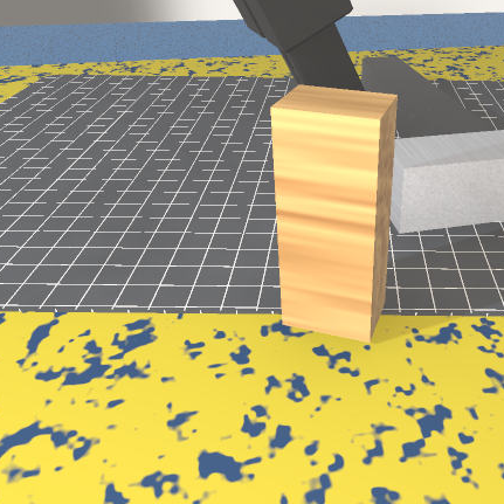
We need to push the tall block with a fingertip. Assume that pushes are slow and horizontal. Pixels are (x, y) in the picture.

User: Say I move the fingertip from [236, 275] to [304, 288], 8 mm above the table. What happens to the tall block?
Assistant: It slides along with almost no turn.
